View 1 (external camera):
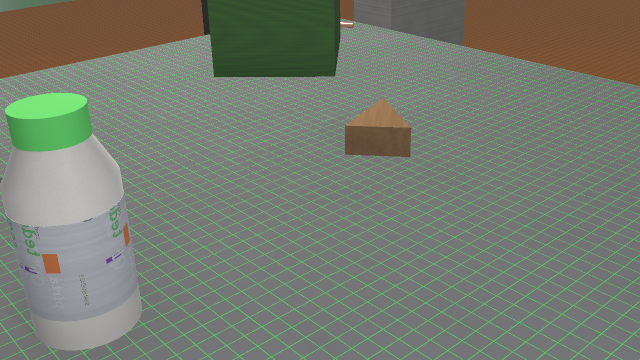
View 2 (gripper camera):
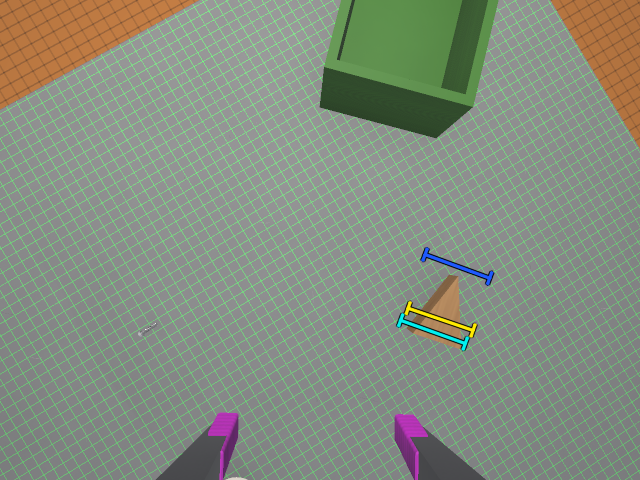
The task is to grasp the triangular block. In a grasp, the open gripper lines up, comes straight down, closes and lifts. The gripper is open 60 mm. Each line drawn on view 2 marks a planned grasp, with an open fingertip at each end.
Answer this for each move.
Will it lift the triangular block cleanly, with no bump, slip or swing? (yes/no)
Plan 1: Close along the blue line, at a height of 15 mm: no
